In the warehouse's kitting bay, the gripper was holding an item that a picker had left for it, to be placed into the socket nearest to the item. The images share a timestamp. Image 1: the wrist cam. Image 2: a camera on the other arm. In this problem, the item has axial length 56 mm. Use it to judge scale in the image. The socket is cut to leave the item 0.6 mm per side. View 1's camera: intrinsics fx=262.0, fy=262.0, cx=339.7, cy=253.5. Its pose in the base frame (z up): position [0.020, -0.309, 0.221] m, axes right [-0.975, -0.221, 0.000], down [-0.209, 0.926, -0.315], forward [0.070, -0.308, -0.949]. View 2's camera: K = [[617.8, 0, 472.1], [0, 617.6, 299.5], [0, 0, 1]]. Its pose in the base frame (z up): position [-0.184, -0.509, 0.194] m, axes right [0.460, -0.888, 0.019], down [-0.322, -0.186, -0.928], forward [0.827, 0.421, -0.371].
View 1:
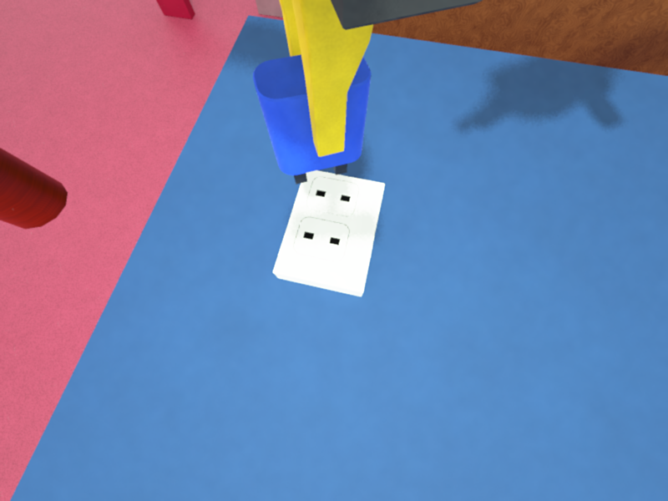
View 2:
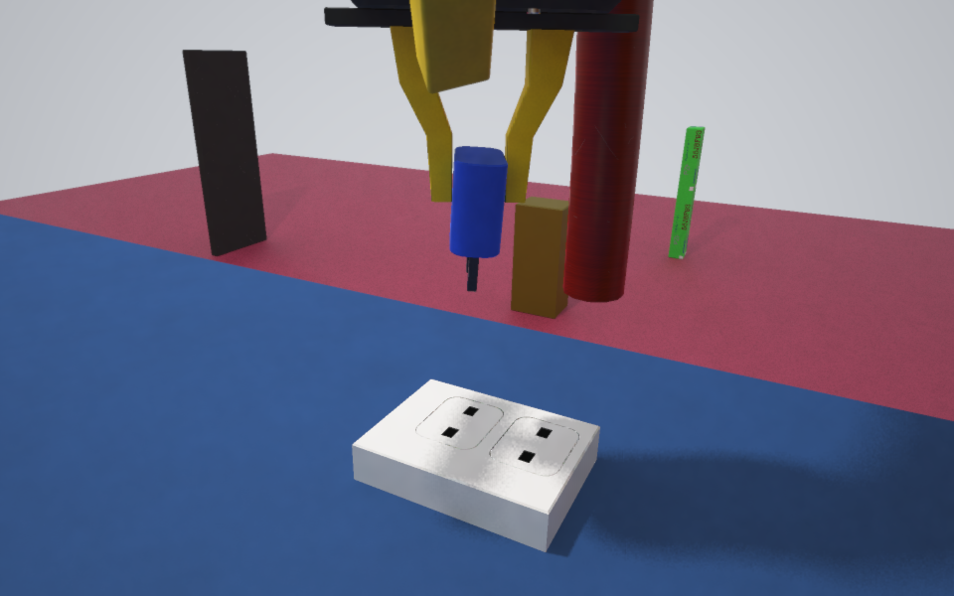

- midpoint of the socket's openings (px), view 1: [321, 238]
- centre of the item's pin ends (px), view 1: [320, 176]
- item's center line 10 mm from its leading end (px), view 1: [319, 163]
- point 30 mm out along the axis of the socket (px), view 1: [318, 222]
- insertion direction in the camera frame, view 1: [0.00, 0.32, 0.95]
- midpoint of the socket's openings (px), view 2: [460, 421]
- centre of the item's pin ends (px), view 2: [470, 279]
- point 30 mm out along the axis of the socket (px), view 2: [461, 368]
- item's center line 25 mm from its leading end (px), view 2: [474, 226]
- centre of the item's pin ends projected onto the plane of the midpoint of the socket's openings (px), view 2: [468, 427]
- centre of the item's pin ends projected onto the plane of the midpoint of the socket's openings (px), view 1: [327, 232]
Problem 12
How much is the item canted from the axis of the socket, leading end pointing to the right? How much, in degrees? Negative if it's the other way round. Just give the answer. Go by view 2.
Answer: -3
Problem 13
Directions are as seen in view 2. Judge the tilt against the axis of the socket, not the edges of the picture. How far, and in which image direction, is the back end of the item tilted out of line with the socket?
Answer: 3° to the right
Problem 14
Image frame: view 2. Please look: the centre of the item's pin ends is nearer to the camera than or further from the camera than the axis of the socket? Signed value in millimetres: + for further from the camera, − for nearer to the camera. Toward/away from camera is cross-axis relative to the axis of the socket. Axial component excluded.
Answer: -5.8
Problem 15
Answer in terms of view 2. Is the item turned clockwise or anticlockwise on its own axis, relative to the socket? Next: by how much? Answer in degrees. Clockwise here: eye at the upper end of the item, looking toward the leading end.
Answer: 29° anticlockwise
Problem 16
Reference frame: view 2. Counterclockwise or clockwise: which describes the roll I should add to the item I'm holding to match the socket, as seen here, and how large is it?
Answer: Clockwise, 29°.
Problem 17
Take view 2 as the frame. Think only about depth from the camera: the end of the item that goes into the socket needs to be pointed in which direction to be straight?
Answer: Toward the camera
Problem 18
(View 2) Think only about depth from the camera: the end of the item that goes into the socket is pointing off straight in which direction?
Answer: Away from the camera
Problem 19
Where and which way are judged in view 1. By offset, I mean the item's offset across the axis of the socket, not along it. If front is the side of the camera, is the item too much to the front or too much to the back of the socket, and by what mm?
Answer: Too much to the back, 4.3 mm.
